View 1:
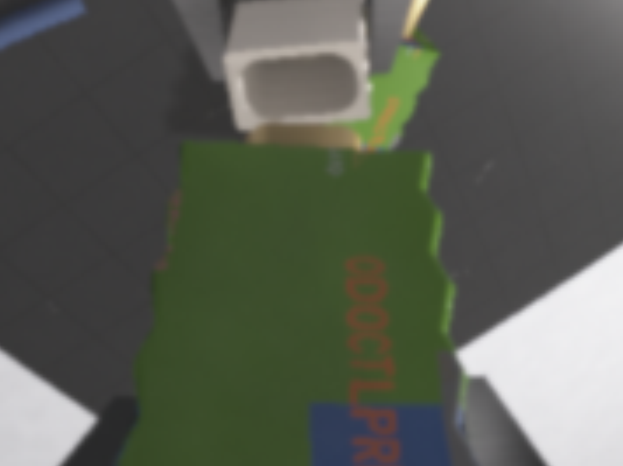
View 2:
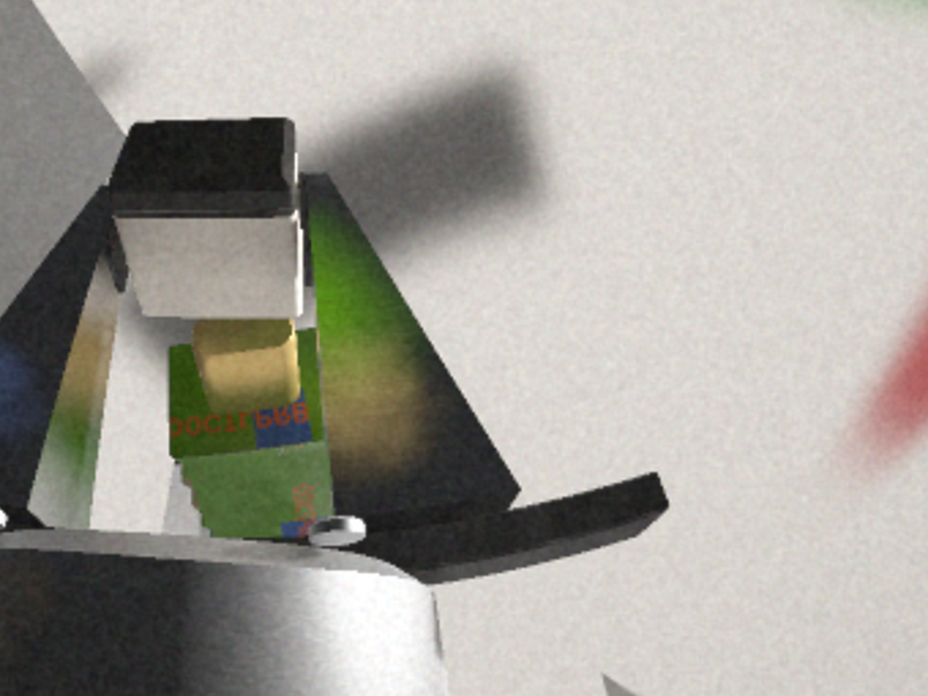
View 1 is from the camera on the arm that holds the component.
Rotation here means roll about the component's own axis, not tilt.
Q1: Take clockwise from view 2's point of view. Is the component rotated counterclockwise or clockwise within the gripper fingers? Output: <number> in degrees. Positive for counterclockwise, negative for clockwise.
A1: 9
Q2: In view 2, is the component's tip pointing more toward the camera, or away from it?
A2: Toward
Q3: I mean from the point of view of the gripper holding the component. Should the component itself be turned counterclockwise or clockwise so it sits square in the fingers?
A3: Counterclockwise
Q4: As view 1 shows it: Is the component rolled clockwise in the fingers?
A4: Yes
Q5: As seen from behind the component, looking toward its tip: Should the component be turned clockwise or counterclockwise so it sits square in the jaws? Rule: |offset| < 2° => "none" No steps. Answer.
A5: Counterclockwise
